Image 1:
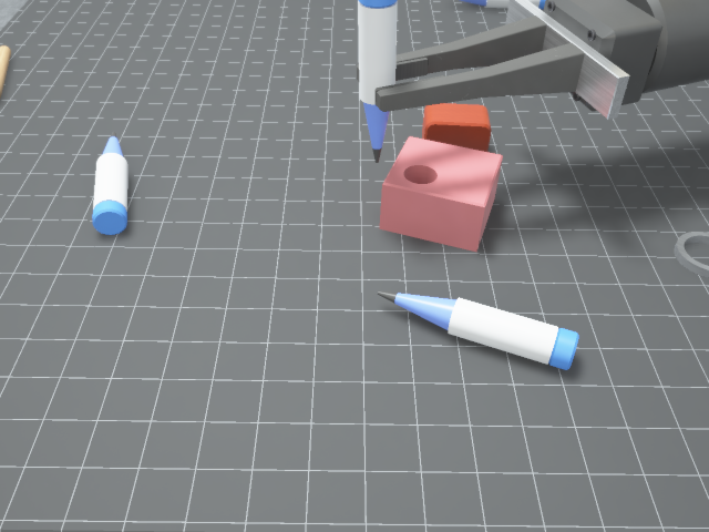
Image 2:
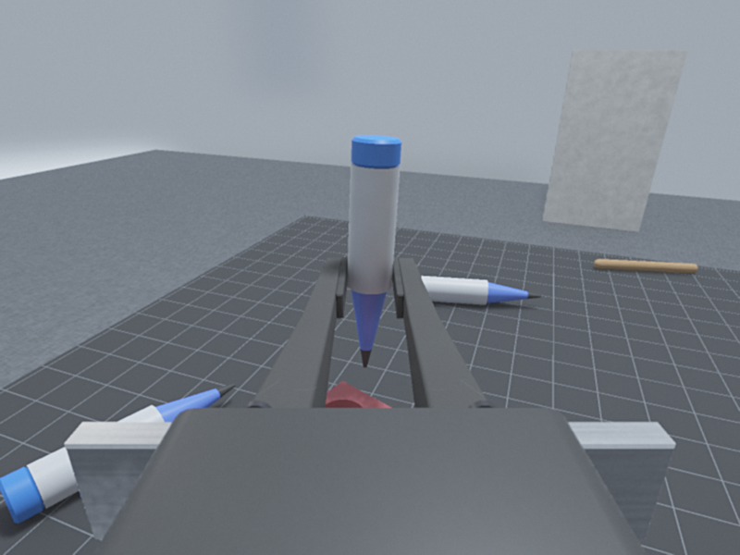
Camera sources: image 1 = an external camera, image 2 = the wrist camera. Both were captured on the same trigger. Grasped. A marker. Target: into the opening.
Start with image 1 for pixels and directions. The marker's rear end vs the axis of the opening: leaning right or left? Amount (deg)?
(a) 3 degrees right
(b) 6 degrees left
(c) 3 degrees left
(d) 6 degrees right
c
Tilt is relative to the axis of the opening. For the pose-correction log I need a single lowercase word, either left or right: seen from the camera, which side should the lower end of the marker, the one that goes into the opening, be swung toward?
left
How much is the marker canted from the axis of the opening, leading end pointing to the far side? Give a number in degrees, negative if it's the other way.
-1
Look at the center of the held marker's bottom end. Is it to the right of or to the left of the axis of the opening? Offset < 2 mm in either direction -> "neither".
Left
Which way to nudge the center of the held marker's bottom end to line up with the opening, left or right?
Right
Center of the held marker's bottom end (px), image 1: (376, 162)
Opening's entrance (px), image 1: (420, 174)
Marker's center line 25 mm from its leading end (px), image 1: (377, 116)
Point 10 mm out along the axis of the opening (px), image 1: (422, 157)
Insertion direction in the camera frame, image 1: [-0.03, 0.75, 0.67]
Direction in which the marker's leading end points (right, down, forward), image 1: [0.02, 0.76, 0.65]
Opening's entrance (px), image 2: (342, 414)
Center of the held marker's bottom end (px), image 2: (365, 366)
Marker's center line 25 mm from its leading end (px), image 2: (368, 310)
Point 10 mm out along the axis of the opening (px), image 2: (341, 392)
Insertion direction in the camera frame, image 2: [-0.02, 0.91, 0.41]
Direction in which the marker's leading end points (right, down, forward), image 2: [-0.05, 0.92, 0.38]
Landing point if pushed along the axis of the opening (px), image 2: (364, 379)
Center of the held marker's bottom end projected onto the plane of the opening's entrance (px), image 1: (376, 173)
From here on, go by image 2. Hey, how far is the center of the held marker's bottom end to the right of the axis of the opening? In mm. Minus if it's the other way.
+8.6
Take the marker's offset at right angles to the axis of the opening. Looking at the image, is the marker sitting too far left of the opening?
No
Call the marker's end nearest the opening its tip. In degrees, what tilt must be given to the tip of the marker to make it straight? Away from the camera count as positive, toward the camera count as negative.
+2°
